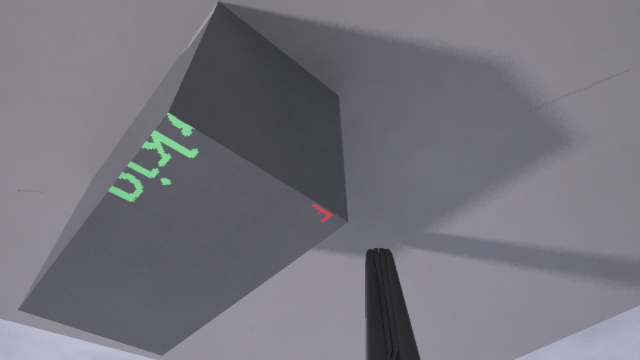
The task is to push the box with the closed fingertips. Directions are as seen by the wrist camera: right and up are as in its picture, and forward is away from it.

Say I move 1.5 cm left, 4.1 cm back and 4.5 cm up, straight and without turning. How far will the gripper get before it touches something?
About 4.3 cm

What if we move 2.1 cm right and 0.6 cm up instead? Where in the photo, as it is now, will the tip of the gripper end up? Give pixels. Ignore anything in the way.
(450, 235)
